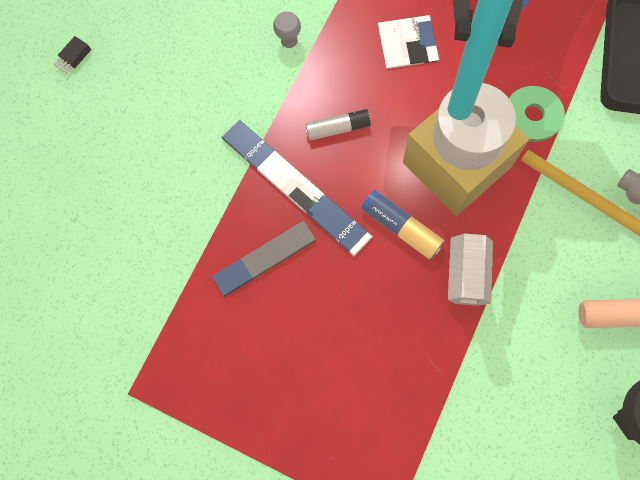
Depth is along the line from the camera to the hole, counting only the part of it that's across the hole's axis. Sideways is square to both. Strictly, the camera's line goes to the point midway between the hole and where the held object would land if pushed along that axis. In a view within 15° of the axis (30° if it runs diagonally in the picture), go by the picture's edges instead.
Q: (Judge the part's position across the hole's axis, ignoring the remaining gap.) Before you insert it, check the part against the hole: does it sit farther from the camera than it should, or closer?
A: Closer
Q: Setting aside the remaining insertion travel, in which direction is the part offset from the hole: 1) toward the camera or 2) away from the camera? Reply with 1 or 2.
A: 1
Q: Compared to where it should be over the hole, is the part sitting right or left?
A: left
